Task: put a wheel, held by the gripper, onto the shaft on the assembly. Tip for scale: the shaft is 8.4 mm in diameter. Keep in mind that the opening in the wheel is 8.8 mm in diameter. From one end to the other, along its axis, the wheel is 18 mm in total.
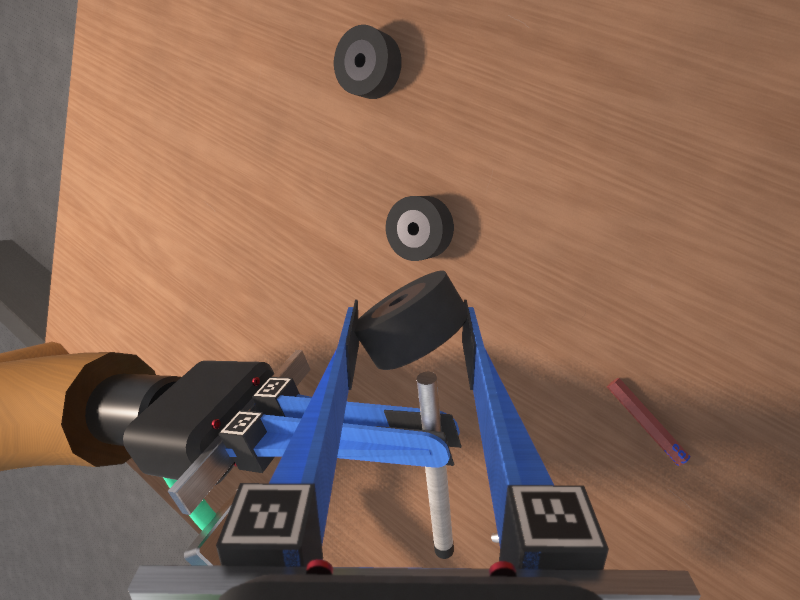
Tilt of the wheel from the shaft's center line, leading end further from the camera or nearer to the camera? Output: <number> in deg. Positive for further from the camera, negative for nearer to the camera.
-18
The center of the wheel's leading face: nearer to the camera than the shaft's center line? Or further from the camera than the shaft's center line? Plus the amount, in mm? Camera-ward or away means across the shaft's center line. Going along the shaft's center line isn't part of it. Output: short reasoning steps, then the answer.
Leading end at (422, 338), shaft at (426, 378)
Gap along the axis ≈ 18.3 mm
Pushed straight on, it lands at (426, 374)
Its miss has a component of 3.5 px further from the camera
Scale that way ≈ 1.58 px/mm
Offset = 3.5 / 1.58 = 2.2 mm
=> 2.2 mm further
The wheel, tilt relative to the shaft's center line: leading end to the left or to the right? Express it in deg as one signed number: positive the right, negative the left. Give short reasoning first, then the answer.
Leading end at (422, 338)
10 mm back along its center line: (409, 317)
If it were straight, that would be at (420, 317)
The difference has a component of 11.0 px to the left
At about 2.58 px/mm, that's 11.0 / 2.58 = 4.3 mm
Its tail end leans asin(4.3 / 10) = 25° that way, so its leading end points to the right
=> 25
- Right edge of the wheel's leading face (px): (469, 311)
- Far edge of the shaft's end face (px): (426, 371)
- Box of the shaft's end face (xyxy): [416, 371, 436, 384]
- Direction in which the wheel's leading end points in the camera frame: [0.52, 0.83, 0.19]
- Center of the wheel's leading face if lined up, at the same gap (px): (423, 342)
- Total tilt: 31 degrees
